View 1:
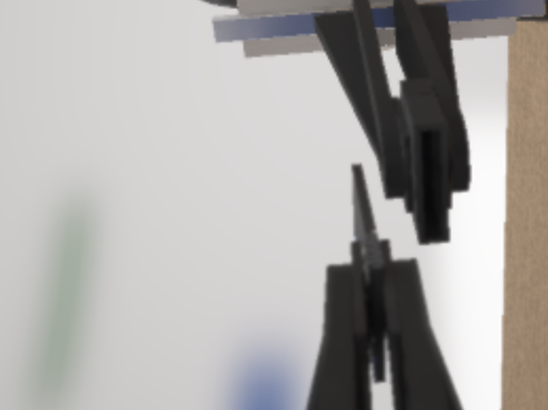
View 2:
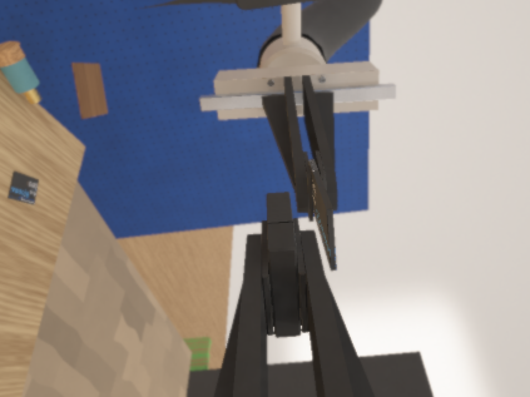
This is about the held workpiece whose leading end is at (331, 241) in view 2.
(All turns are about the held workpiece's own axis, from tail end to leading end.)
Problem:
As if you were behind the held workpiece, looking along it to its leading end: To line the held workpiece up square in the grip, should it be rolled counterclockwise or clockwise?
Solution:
Counterclockwise
